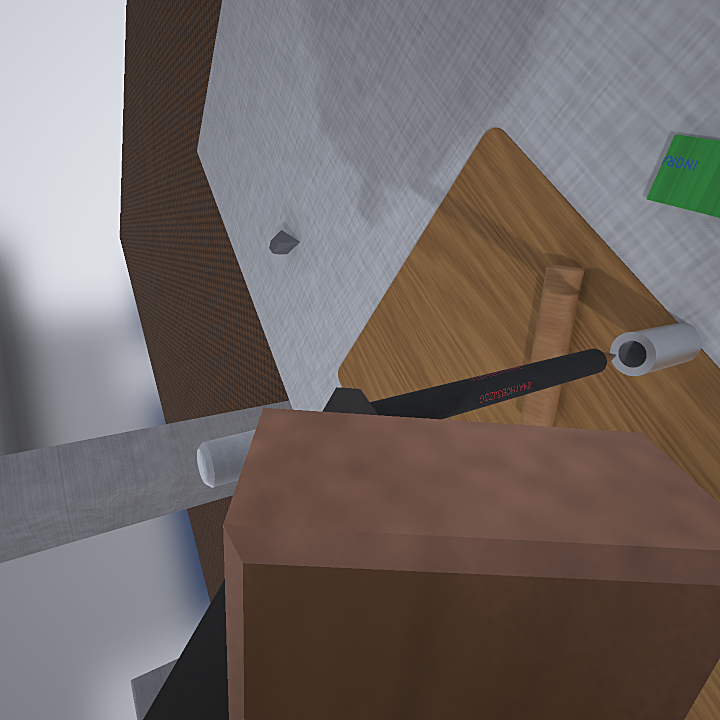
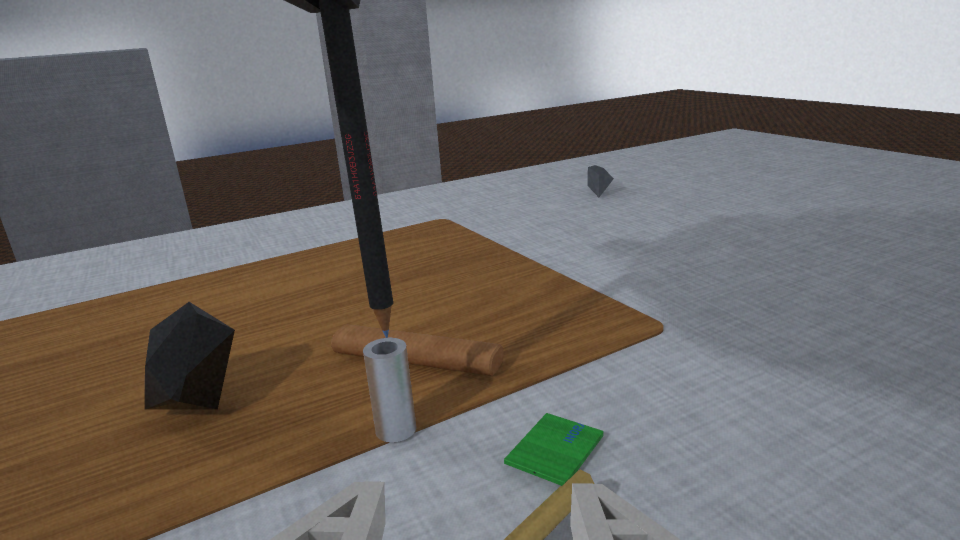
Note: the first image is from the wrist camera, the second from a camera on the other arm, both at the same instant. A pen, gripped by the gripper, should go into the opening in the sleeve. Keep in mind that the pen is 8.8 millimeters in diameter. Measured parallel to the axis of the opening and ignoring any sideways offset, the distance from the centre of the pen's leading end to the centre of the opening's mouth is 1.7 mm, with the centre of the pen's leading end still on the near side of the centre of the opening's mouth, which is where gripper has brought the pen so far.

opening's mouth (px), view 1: (632, 354)
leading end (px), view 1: (615, 355)
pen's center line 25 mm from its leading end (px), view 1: (575, 365)
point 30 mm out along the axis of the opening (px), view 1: (584, 365)
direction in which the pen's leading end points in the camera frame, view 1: [0.83, -0.15, 0.54]
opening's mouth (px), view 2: (384, 348)
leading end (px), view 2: (386, 337)
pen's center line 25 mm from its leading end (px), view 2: (377, 276)
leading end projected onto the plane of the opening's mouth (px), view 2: (387, 341)
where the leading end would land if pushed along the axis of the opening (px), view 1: (617, 354)
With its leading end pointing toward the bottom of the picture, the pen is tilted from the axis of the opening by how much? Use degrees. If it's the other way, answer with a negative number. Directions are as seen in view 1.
-1.1
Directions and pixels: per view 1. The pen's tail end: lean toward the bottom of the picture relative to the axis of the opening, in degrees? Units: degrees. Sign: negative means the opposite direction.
+1.1
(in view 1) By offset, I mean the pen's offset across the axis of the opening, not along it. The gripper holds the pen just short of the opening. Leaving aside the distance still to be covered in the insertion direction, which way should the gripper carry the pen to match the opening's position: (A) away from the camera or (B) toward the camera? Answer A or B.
B
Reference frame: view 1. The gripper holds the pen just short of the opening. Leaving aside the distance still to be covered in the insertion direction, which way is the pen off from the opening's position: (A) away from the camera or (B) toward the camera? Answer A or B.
A
